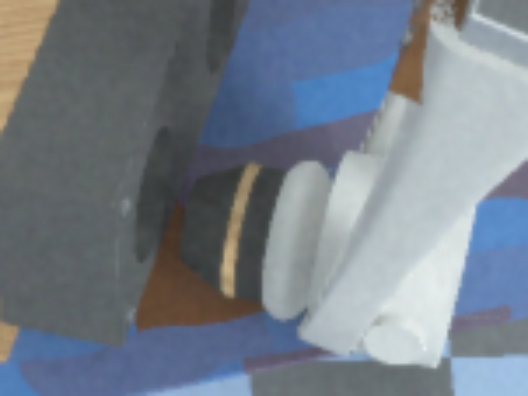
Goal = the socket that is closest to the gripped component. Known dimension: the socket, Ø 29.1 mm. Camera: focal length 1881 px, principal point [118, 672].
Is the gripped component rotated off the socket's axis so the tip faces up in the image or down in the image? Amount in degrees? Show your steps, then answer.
Tip at [191, 220]
50 mm back along its center line: [415, 264]
If it were straight, that would be at [415, 263]
The difference has a component of 1.0 px down in the image
At about 4.8 px/mm, that's 1.0 / 4.8 = 0.2 mm
Its tail end leans asin(0.2 / 50) = 0° that way
Answer: 0 degrees

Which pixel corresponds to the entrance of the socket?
[153, 194]

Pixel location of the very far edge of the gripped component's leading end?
[198, 221]

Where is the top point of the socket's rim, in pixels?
[166, 125]

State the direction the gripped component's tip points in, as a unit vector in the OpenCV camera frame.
[-0.96, -0.23, 0.17]

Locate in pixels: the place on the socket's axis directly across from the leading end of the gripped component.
[186, 201]

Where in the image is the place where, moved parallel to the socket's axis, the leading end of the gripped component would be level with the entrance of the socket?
[159, 214]
